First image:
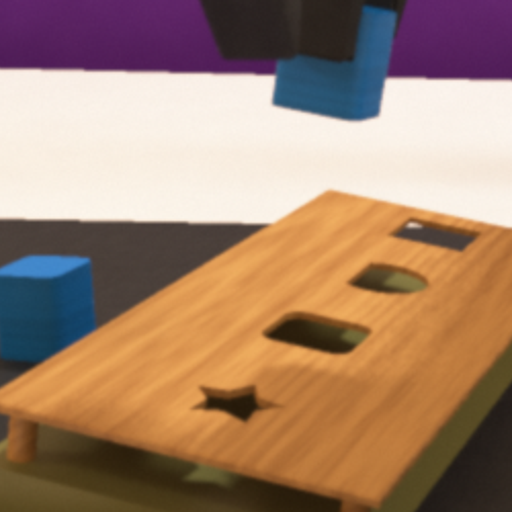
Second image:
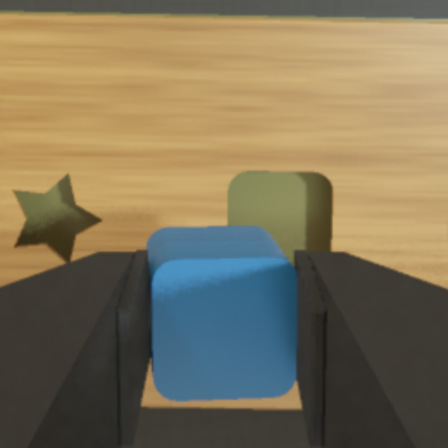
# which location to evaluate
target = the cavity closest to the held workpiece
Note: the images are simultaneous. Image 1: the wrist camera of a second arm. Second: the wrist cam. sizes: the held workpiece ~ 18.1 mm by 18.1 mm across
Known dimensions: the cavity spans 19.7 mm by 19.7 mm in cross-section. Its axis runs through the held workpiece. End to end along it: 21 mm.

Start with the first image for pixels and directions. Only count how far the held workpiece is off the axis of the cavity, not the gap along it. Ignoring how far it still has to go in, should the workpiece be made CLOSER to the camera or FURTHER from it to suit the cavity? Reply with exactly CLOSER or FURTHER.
FURTHER

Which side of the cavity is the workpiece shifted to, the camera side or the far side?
The camera side, 12 mm.

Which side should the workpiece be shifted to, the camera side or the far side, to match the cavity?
The far side, 12 mm.

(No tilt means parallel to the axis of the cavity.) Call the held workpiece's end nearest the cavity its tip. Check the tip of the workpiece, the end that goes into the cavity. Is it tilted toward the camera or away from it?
Toward the camera

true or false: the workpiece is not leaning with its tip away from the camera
true

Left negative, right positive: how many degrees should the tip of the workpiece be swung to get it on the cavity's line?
2.2°

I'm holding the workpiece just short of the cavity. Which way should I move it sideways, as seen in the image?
Right.
